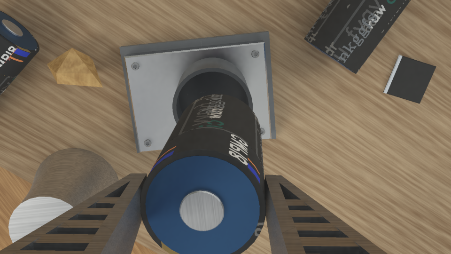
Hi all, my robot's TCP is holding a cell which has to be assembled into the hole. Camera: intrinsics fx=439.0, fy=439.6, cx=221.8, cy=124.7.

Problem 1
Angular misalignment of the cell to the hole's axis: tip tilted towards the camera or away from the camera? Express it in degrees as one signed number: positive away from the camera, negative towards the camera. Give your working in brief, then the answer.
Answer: Tip at (218, 134)
50 mm back along its center line: (206, 190)
If it were straight, that would be at (221, 191)
The difference has a component of 0.4 px towards the camera
At about 3.23 px/mm, that's 0.4 / 3.23 = 0.1 mm
Its tail end leans asin(0.1 / 50) = 0° that way
Answer: 0

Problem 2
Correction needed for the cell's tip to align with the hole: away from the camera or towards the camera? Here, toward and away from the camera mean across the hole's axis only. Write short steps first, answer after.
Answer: Tip at (218, 134), hole at (212, 107)
Gap along the axis ≈ 36.9 mm
Pushed straight in, it lands at (217, 110)
Its miss has a component of 2.6 px away from the camera
Scale that way ≈ 2.05 px/mm
Offset = 2.6 / 2.05 = 1.3 mm
Answer: towards

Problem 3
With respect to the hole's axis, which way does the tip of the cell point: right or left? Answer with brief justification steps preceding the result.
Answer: Tip at (218, 134)
50 mm back along its center line: (206, 190)
If it were straight, that would be at (221, 191)
The difference has a component of 15.0 px left
At about 3.54 px/mm, that's 15.0 / 3.54 = 4.2 mm
Its tail end leans asin(4.2 / 50) = 5° that way, so its tip points right
Answer: right

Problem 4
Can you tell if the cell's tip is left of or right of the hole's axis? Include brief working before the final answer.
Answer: Tip at (218, 134), hole at (212, 107)
Gap along the axis ≈ 36.9 mm
Pushed straight in, it lands at (217, 110)
Its miss has a component of 5.0 px right
Scale that way ≈ 2.12 px/mm
Offset = 5.0 / 2.12 = 2.4 mm
Answer: right
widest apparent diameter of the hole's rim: 72 px
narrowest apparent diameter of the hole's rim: 70 px
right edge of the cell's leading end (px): (261, 135)
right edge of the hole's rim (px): (248, 106)
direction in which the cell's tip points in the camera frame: [0.06, -0.29, 0.95]
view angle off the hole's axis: 15°
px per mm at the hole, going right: 2.1
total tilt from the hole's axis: 5°
